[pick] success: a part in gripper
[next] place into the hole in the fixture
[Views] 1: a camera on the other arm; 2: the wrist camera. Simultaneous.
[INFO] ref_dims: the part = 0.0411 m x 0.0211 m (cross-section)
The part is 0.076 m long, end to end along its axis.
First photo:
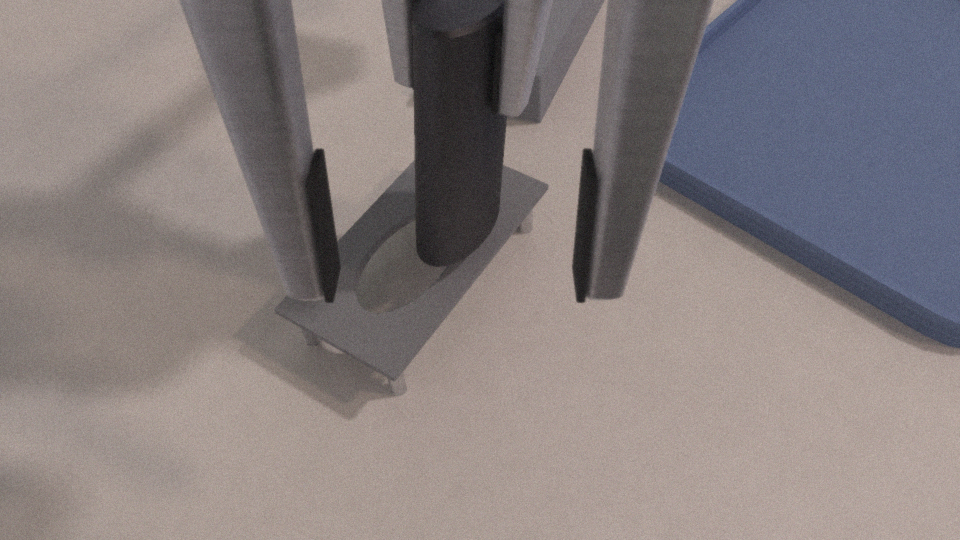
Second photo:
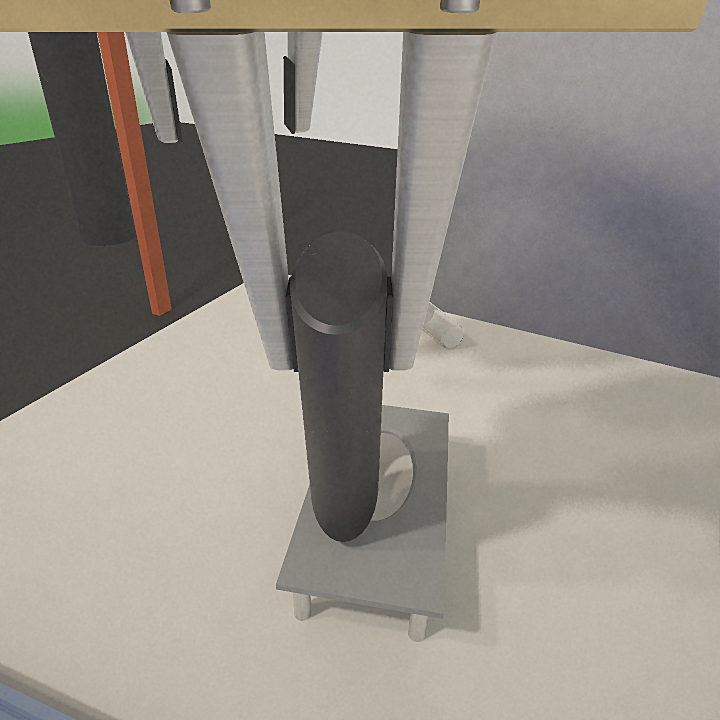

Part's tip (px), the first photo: (458, 225)
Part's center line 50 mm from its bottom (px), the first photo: (463, 85)
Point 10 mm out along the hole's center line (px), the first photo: (404, 238)
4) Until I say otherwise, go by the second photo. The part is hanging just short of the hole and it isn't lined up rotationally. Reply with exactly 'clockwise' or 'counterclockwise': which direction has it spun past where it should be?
counterclockwise
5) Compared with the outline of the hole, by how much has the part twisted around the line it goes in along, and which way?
Anticlockwise, 10°.
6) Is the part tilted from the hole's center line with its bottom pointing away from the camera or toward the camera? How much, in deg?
Away, 9°
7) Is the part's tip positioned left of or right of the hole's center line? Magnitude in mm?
Left, 10.9 mm
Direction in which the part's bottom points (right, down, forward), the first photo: [-0.05, 0.69, 0.73]
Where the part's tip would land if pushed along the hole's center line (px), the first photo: (460, 237)
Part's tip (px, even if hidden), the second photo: (344, 483)
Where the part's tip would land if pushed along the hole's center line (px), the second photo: (344, 497)
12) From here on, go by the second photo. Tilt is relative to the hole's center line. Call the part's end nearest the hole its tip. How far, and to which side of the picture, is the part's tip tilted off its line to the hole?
2° to the right
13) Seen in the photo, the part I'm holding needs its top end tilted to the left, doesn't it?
No
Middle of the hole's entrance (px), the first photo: (408, 258)
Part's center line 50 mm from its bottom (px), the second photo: (341, 362)
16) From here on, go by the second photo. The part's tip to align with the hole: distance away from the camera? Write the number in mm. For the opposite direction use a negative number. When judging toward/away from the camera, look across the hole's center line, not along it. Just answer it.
+13.9
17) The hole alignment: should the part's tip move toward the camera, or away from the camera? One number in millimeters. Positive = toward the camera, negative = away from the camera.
-13.9
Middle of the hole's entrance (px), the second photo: (379, 468)
